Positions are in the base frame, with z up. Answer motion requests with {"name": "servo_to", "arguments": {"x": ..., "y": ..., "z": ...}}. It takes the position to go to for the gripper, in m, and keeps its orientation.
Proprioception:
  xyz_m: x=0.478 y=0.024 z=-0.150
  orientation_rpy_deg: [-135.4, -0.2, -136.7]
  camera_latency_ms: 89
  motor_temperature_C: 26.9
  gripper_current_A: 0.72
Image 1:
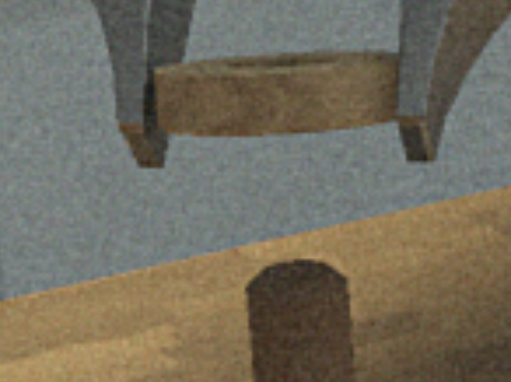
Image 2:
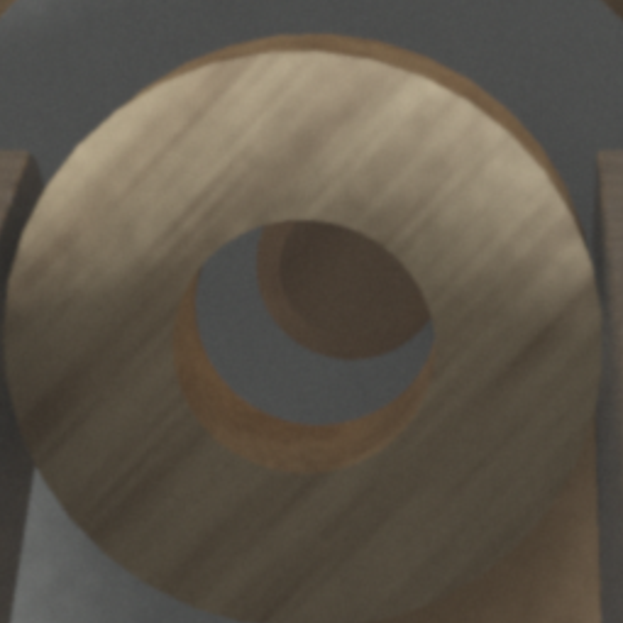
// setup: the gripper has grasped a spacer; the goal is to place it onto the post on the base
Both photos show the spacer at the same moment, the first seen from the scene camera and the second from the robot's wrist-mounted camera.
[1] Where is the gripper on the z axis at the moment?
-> -0.150 m
